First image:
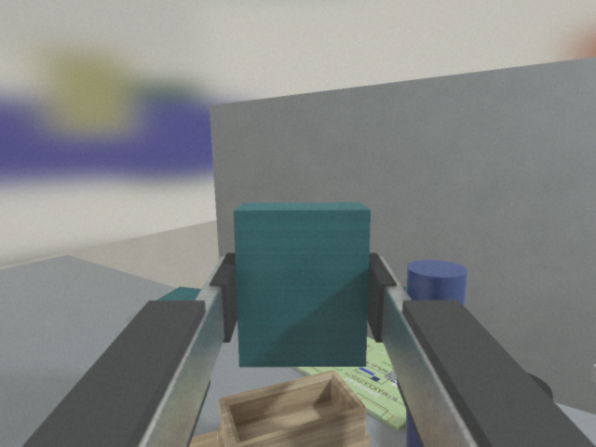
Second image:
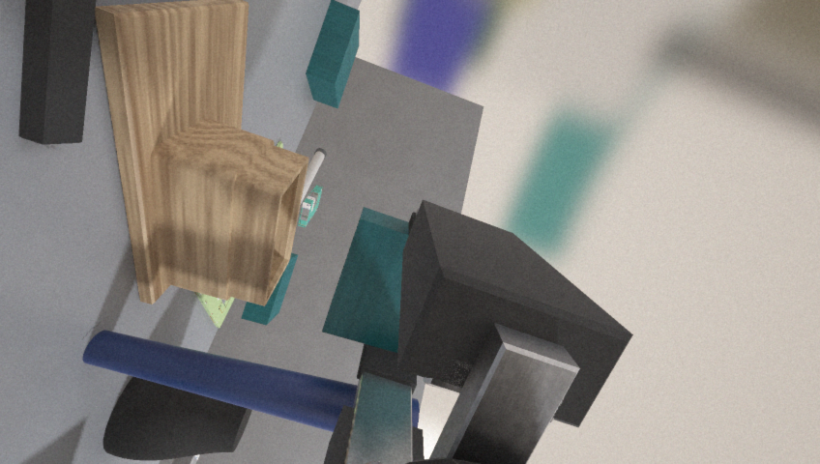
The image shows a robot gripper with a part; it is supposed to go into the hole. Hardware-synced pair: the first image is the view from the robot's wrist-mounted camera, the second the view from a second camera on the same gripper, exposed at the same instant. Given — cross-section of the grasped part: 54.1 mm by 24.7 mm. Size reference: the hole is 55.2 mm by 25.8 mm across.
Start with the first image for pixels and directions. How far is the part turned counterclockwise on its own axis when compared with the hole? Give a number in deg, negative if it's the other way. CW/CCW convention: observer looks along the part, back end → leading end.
-21

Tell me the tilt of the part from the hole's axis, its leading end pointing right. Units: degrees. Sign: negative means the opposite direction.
-1

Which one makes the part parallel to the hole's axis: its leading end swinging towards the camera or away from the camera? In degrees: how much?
1 degree away

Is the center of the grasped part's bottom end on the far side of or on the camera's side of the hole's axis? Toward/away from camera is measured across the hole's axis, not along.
camera's side

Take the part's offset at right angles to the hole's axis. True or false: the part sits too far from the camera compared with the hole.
False
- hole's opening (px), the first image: (290, 403)
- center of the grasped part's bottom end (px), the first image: (302, 352)
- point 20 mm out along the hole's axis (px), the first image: (289, 365)
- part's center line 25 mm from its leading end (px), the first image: (302, 300)
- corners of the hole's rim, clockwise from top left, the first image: (228, 401), (330, 375), (354, 405), (240, 438)
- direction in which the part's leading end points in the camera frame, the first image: [0.01, 0.98, 0.18]
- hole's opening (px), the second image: (286, 233)
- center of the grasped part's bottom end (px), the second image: (343, 267)
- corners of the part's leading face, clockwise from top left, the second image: (363, 206), (360, 218), (321, 331), (330, 305)
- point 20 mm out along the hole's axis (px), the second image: (329, 247)
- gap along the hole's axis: 29 mm
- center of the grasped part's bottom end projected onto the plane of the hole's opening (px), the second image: (280, 248)
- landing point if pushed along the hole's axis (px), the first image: (303, 408)

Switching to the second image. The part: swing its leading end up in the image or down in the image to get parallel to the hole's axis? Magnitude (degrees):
1 degree down

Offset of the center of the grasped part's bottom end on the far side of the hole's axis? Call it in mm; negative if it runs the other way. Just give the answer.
-1

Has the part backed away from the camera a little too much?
No
